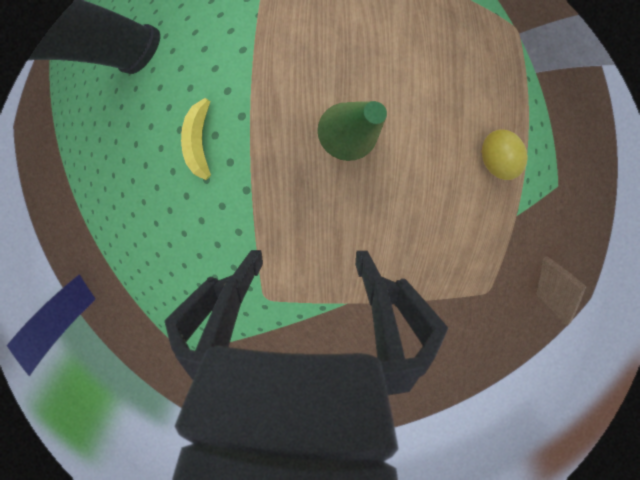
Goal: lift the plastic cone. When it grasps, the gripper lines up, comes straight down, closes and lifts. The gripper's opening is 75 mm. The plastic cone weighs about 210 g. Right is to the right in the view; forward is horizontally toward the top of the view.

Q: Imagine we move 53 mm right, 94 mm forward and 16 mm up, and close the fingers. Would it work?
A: No

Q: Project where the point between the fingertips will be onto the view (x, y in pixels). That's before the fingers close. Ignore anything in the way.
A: [390, 133]

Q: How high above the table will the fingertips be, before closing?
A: 132 mm

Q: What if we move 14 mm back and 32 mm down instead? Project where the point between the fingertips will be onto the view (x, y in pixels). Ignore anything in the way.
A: [310, 254]

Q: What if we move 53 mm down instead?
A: [311, 232]

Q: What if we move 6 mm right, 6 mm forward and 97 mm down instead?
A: [317, 213]

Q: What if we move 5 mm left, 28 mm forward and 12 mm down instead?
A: [302, 219]

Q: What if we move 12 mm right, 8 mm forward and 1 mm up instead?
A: [324, 248]

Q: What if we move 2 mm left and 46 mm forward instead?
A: [303, 200]

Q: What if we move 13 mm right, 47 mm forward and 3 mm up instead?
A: [325, 199]

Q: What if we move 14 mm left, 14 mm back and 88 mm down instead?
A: [301, 232]
